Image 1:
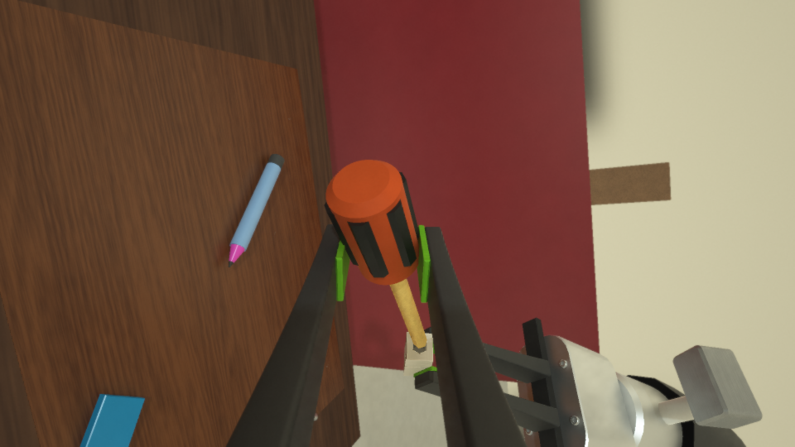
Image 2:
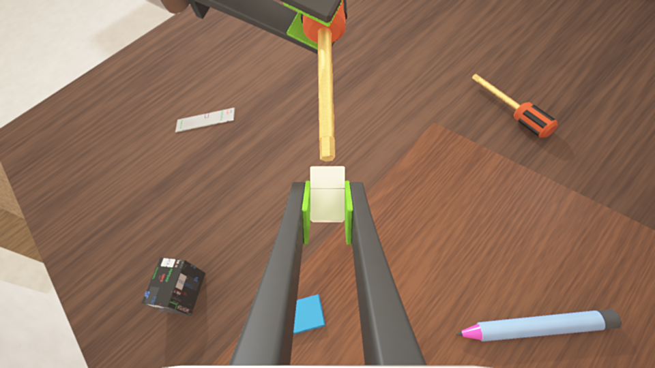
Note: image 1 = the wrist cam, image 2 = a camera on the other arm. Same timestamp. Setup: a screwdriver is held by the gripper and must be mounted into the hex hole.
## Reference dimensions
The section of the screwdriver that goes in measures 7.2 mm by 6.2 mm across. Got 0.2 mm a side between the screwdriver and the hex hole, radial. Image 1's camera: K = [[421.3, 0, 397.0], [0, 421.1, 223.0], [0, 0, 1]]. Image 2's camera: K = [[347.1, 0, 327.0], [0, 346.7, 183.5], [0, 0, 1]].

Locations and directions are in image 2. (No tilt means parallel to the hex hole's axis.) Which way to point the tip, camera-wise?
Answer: Away from the camera.
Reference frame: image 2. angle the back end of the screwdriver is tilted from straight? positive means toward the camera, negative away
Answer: -13°
